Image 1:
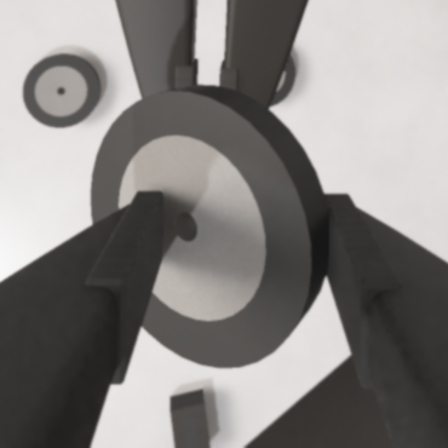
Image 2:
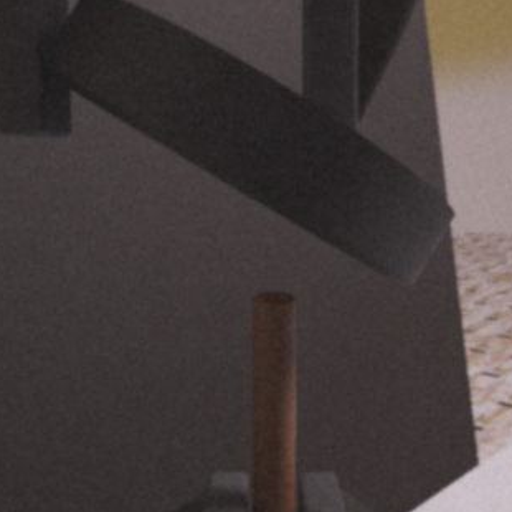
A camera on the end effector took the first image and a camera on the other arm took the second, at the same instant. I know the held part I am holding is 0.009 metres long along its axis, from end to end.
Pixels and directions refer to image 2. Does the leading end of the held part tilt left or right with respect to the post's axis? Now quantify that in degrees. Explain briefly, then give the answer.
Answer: Leading end at [229, 181]
10 mm back along its center line: [274, 105]
If it were straight, that would be at [228, 91]
The difference has a component of 45.8 px right
At about 8.93 px/mm, that's 45.8 / 8.93 = 5.1 mm
Its back end leans asin(5.1 / 10) = 31° that way, so its leading end points left
So: left, 31°

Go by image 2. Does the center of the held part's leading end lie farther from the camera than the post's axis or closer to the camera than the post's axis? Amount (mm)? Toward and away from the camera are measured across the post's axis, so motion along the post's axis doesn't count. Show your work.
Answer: Image 2: leading end at [229, 181], post at [274, 295]
Image 1: leading end at [214, 208], post at [195, 172]
Let g be the gap along the axis, d the offset away from image 2's camera, and s the offset to the right in image 2
s ≈ -5.0 mm
In image 2 it looks 12.9 mm out along the axis: 0.97 g + 0.24 d + 0.01 s = 12.9
In image 1 it looks 4.8 mm out along the axis: 0.27 g + 0.92 d + 0.28 s = 4.8
Solving: g = 12.6 mm, d = 3.0 mm
So: farther, 3.0 mm

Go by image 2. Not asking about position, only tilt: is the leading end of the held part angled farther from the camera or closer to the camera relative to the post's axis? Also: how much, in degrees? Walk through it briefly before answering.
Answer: If it were straight, the held part would be seen about 85° from end-on
It's seen about 89° from end-on
Its back end leans 89 - 85 = 4° farther from the camera, so its leading end points closer to the camera
So: closer, 4°
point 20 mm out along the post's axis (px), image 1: [184, 204]
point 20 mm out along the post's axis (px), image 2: [274, 114]
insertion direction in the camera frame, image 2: [0.00, 0.99, 0.14]
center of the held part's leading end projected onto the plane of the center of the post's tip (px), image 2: [230, 289]
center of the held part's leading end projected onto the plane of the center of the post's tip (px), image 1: [218, 187]

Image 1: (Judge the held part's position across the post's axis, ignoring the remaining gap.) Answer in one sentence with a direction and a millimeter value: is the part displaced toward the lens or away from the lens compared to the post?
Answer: It is displaced 1.9 mm away from the lens.

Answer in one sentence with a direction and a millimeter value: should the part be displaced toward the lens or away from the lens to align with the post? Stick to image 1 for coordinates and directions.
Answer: It should be displaced 1.9 mm toward the lens.
